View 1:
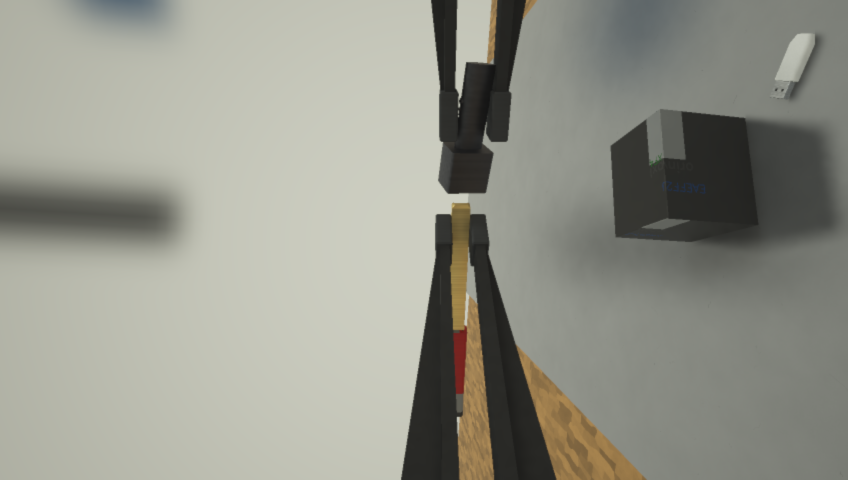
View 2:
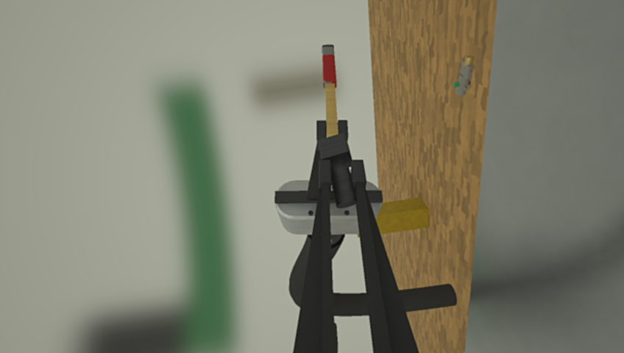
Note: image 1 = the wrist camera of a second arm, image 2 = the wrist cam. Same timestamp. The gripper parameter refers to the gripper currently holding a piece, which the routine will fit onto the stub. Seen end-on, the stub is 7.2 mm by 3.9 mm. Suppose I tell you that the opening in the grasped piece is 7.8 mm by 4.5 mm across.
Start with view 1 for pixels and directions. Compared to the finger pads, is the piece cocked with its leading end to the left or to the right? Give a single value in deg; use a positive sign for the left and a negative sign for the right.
+6

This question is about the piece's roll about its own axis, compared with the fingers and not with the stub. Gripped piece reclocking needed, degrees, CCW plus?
-16°

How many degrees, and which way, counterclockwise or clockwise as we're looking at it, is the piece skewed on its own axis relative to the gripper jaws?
16 degrees counterclockwise

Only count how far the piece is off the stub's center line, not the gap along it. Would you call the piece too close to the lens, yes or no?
No

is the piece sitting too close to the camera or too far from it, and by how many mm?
too far from the camera, 3.8 mm

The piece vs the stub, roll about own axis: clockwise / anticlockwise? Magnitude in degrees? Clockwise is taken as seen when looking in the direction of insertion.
Anticlockwise, 16°

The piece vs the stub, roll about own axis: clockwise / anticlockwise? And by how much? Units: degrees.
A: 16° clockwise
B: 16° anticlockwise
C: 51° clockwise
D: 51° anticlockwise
B
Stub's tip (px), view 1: [461, 203]
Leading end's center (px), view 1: [461, 187]
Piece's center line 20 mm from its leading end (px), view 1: [469, 136]
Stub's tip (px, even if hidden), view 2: [332, 142]
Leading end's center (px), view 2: [333, 143]
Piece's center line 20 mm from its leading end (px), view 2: [339, 168]
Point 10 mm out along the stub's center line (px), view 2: [333, 153]
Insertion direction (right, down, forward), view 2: [0.00, -0.75, 0.66]
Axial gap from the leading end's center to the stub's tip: 5.5 mm
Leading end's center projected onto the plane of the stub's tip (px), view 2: [333, 137]
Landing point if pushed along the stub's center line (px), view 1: [461, 199]

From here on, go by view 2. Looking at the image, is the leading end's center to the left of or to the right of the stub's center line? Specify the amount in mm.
Right, 0.5 mm
